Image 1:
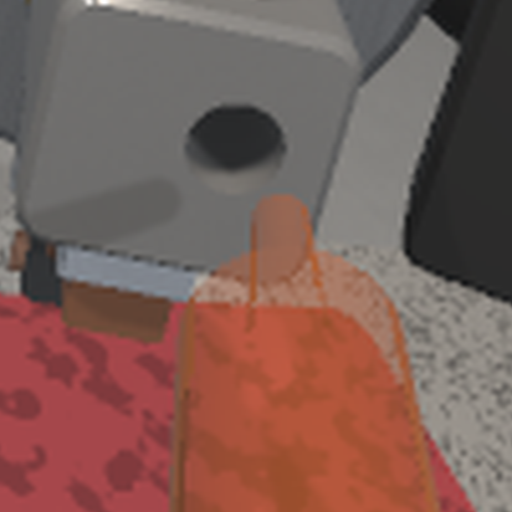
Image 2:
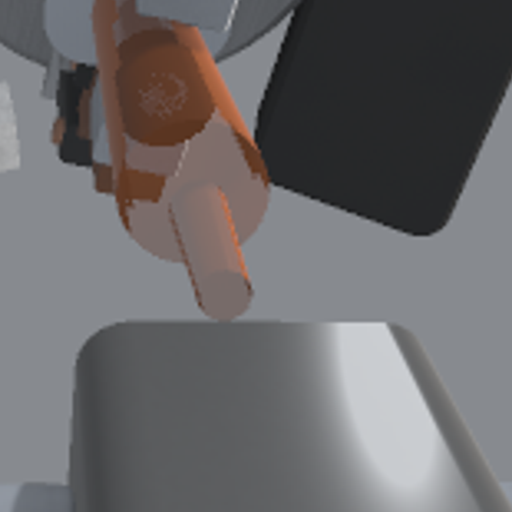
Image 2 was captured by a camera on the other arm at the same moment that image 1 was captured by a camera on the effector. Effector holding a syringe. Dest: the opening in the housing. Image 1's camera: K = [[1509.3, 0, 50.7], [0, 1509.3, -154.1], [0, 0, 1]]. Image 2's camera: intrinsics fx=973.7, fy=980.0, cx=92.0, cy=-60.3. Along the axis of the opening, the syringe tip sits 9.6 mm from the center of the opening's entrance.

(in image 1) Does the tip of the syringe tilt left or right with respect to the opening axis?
Right
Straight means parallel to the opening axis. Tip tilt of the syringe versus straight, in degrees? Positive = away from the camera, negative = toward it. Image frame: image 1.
+3.9°
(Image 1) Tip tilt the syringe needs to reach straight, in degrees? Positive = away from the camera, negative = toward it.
-3.9°
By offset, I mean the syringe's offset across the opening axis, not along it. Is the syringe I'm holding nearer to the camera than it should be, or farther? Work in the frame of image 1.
It's farther than it should be.
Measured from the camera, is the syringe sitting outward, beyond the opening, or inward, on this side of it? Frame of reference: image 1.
Outward
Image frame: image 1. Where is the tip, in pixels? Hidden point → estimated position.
x=280, y=220
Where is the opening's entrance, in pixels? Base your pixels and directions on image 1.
x=235, y=149
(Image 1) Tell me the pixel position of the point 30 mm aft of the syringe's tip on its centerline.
x=299, y=472
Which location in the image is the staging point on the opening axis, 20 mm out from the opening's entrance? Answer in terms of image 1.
x=263, y=288
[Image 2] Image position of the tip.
x=224, y=295
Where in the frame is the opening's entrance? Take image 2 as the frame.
x=251, y=418
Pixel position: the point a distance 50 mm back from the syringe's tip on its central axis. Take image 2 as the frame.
x=157, y=77
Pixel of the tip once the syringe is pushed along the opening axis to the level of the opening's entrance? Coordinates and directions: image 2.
x=251, y=386
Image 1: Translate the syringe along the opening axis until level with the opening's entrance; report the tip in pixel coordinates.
x=266, y=158
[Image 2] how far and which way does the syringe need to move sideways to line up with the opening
0.6 mm left
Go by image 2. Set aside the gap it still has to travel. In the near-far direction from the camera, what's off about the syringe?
It's too near the camera.
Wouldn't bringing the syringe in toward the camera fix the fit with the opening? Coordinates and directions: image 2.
No
